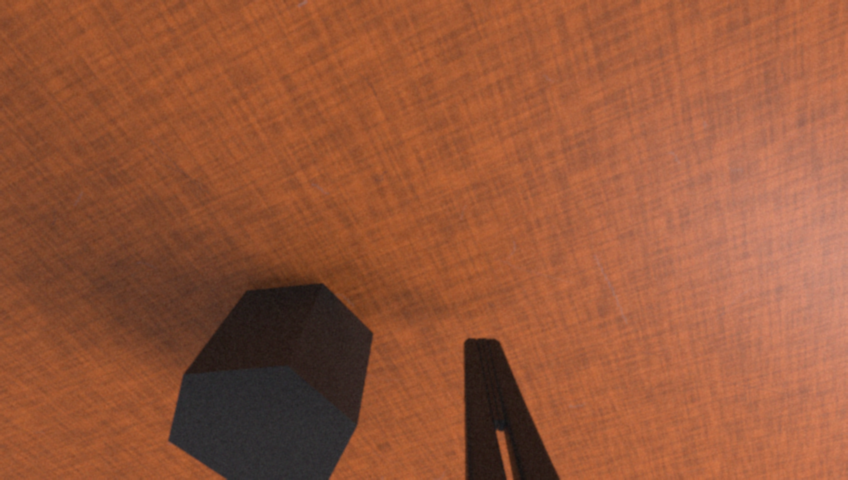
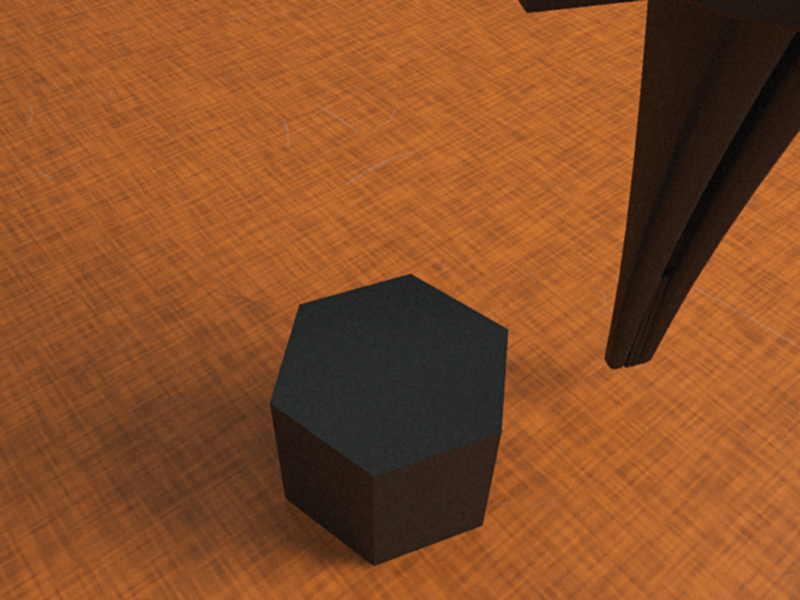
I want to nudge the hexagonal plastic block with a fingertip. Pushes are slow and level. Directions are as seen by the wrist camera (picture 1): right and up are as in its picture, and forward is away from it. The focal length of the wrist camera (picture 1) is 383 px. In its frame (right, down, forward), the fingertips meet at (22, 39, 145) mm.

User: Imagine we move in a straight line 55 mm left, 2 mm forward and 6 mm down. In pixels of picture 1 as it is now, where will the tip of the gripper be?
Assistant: (336, 355)

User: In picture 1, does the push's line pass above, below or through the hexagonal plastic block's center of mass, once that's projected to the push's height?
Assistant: Through it

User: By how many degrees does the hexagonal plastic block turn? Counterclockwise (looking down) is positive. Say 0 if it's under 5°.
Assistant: 0

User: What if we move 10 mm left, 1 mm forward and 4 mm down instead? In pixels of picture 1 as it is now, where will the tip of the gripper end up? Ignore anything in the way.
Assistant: (453, 350)
